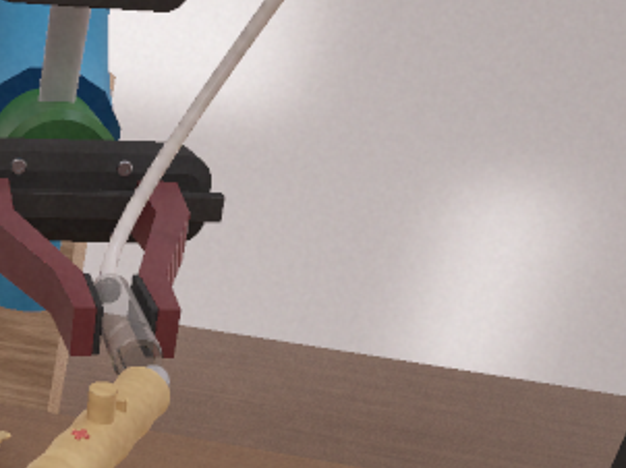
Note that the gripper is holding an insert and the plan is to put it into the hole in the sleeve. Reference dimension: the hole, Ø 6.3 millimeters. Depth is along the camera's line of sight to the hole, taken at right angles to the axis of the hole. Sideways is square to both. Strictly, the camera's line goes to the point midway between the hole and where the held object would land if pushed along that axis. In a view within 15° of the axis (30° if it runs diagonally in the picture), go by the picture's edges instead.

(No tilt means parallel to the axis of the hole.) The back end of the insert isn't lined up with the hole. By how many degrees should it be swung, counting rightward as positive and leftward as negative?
+31.0°
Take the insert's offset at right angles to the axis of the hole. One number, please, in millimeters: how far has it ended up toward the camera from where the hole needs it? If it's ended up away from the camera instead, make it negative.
+1.5 mm
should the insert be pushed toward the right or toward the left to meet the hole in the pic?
toward the left
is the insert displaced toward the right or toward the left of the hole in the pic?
toward the right
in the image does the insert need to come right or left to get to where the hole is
left
